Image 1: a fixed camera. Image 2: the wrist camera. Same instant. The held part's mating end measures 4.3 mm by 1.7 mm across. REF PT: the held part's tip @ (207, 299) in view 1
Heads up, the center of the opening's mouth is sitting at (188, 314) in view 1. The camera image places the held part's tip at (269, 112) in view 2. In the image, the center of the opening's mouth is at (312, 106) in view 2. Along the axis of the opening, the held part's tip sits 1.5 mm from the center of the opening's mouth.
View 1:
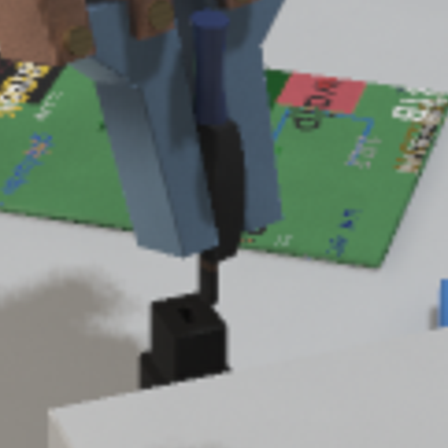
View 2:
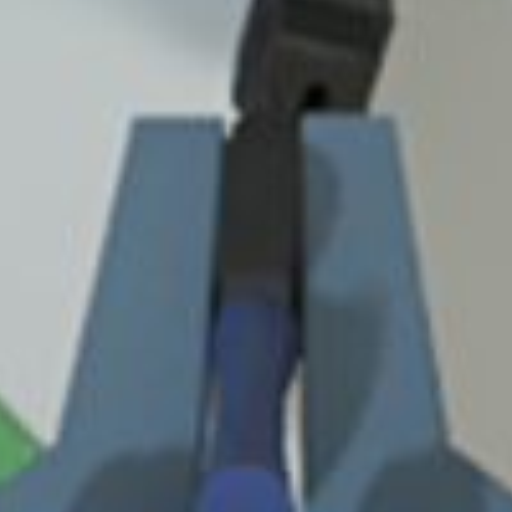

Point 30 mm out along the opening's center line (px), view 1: (189, 158)
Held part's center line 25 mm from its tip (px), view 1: (208, 170)
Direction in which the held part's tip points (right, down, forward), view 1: [0.00, 0.81, 0.59]
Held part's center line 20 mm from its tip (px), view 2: (262, 225)
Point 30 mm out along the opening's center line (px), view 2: (314, 286)
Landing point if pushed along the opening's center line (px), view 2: (269, 105)
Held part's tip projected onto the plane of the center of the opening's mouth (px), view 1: (207, 307)
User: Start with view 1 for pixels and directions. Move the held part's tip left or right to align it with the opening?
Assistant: Left
